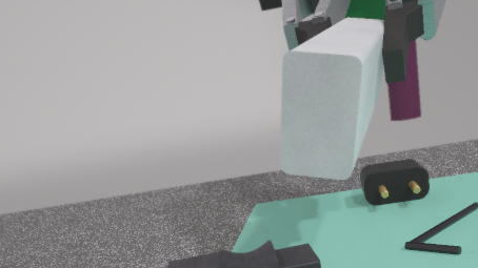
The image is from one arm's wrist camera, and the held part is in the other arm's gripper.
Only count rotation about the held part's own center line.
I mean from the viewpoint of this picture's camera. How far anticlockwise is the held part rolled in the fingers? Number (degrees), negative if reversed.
-13

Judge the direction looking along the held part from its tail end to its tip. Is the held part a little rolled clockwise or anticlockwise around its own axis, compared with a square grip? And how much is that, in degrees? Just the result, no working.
anticlockwise, 13°

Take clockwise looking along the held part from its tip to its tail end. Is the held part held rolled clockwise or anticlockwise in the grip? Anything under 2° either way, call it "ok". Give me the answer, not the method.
clockwise

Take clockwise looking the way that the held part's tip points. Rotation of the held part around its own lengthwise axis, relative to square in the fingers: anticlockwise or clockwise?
anticlockwise
